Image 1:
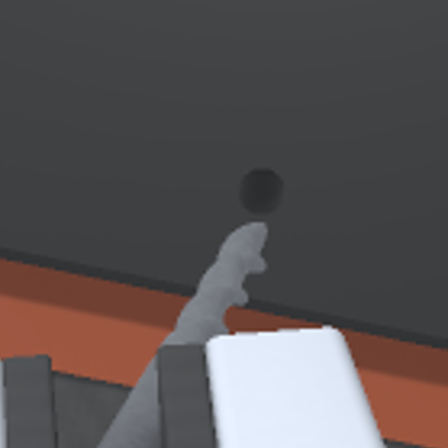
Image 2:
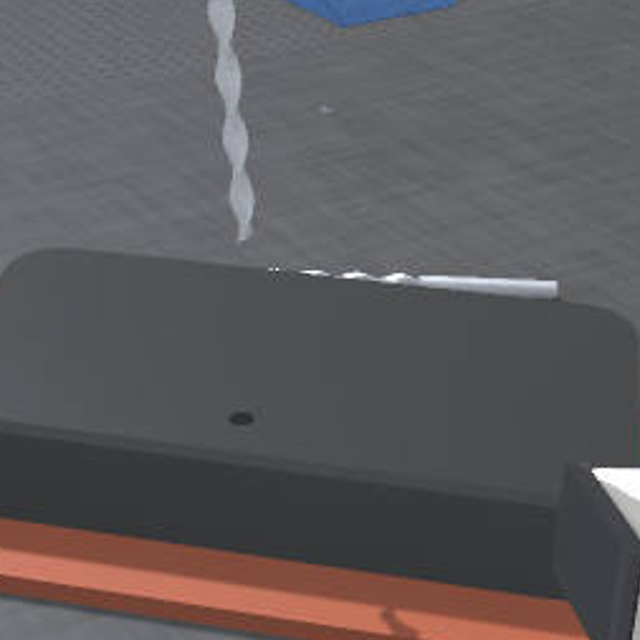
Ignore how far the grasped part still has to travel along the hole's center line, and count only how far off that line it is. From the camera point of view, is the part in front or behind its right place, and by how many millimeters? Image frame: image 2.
Behind, 2.5 mm

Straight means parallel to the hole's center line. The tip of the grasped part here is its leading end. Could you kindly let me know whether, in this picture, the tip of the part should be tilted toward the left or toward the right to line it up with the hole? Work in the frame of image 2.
The tip should be tilted toward the left.
